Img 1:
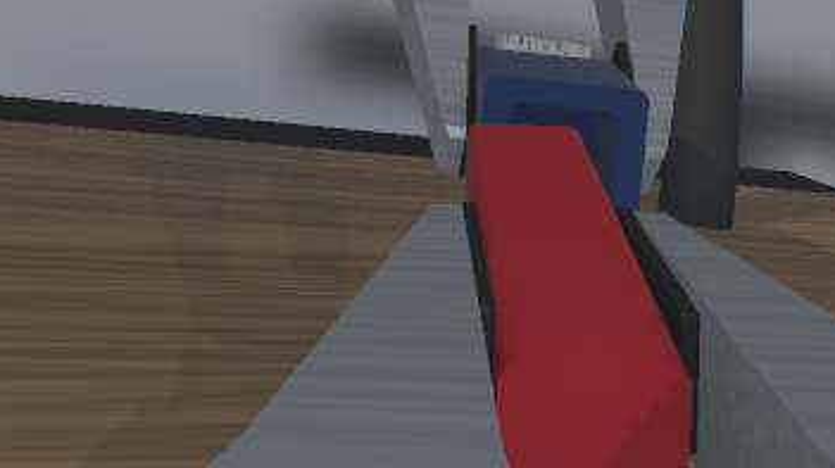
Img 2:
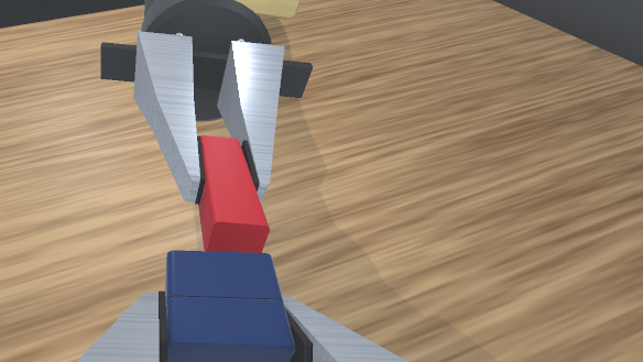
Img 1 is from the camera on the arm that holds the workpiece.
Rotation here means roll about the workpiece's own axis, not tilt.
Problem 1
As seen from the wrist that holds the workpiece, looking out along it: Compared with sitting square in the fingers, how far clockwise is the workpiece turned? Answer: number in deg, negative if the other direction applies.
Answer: -1

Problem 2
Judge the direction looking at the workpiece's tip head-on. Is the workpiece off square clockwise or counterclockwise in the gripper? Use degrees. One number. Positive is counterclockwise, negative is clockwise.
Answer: -1

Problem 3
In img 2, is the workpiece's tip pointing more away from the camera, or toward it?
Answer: Toward
